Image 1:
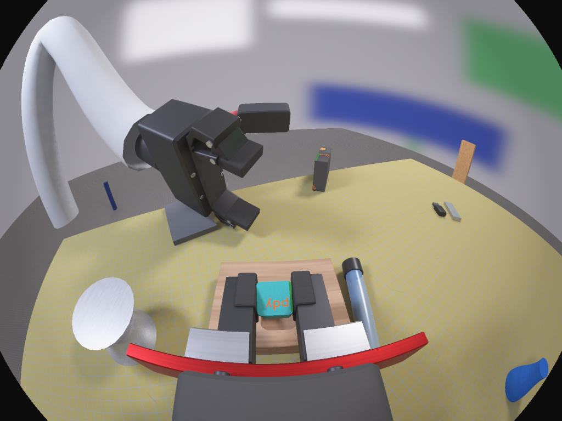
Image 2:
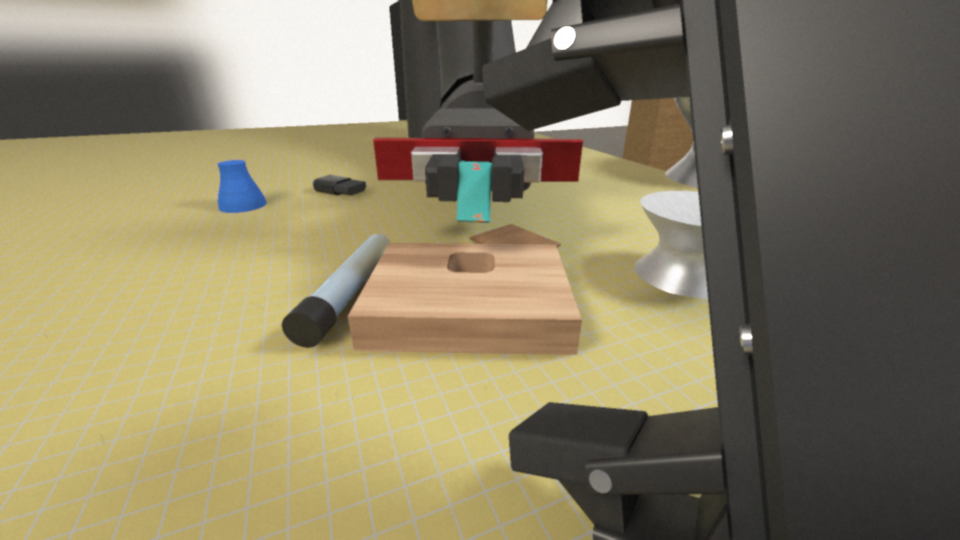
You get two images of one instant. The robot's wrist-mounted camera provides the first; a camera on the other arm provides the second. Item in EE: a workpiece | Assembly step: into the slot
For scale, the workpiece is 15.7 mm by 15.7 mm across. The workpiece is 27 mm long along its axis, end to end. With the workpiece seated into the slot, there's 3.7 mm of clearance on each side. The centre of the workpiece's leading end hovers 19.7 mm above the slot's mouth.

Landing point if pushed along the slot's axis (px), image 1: (276, 319)
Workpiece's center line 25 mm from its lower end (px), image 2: (475, 169)
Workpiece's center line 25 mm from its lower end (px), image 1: (274, 298)
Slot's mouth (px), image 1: (278, 314)
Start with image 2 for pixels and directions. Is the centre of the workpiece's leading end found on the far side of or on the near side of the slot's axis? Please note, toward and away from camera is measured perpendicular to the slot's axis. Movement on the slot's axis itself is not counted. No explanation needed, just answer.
Far side
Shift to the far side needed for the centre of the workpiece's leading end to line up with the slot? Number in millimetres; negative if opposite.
-3.9
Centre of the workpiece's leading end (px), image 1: (276, 305)
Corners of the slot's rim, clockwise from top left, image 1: (260, 300), (294, 299), (297, 328), (260, 330)
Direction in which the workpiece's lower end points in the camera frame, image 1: [0.01, 0.56, 0.83]
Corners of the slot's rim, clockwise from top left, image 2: (450, 252), (494, 252), (494, 273), (445, 272)
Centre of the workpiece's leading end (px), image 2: (473, 221)
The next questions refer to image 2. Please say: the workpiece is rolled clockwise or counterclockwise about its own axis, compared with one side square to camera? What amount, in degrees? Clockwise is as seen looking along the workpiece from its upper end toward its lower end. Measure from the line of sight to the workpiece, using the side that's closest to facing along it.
Clockwise, 2 degrees
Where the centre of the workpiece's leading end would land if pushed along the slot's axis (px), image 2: (473, 258)
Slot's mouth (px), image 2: (471, 262)
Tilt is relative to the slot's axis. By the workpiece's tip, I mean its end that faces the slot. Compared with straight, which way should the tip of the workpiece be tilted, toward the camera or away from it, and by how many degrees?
Away from the camera, 23°
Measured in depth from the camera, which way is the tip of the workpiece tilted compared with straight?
Toward the camera
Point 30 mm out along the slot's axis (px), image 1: (277, 289)
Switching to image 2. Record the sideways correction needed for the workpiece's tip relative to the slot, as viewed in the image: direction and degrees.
Right, 3°
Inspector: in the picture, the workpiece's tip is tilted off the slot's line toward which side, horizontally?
Left
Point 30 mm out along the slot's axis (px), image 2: (470, 203)
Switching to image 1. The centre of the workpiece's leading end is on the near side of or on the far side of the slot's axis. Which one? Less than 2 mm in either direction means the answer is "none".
Near side
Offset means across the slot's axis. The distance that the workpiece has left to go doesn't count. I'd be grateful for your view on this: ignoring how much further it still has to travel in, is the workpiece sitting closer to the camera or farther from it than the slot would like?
closer
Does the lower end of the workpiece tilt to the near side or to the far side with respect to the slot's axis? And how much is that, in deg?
Far side, 23 degrees
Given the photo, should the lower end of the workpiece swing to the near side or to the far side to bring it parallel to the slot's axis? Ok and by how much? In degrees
Near side, 23 degrees
